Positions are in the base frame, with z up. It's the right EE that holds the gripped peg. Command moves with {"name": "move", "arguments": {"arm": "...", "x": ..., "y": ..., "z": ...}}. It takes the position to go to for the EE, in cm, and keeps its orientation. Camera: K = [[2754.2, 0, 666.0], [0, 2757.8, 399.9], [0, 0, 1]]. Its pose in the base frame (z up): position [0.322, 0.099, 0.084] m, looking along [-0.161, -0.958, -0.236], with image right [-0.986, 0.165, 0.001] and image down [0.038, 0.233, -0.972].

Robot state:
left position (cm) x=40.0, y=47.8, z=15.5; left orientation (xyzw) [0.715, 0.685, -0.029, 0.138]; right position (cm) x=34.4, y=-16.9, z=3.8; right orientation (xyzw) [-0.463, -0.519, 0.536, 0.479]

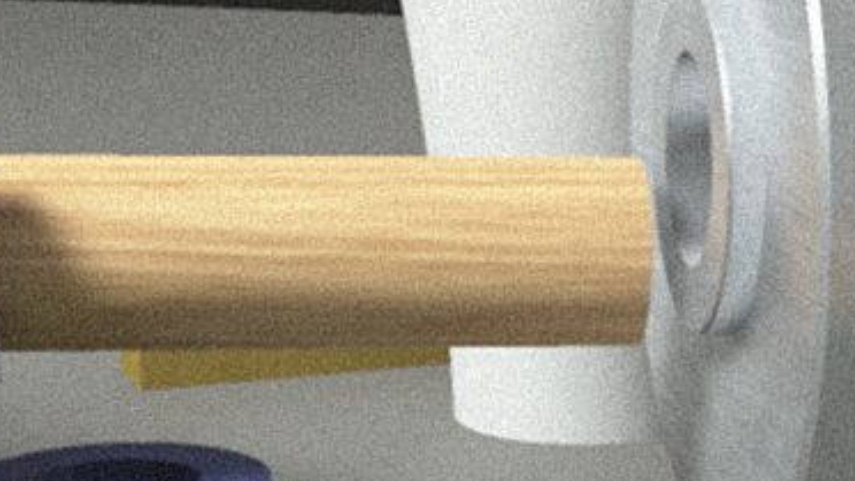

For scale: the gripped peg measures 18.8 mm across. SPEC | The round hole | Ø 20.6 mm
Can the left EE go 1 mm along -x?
{"name": "move", "arguments": {"arm": "left", "x": 39.9, "y": 47.8, "z": 15.5}}
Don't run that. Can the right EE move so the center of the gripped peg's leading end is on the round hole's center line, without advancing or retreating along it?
{"name": "move", "arguments": {"arm": "right", "x": 34.4, "y": -16.0, "z": 4.9}}
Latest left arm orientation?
[0.715, 0.685, -0.029, 0.138]
